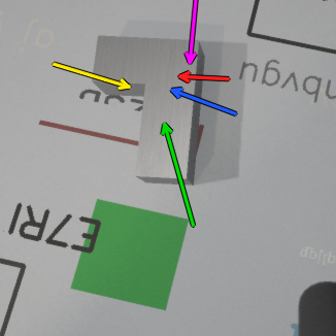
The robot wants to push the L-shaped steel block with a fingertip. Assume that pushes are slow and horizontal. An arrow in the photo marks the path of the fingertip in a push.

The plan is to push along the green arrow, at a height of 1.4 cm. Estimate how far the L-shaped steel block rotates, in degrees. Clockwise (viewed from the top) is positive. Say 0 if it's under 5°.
0
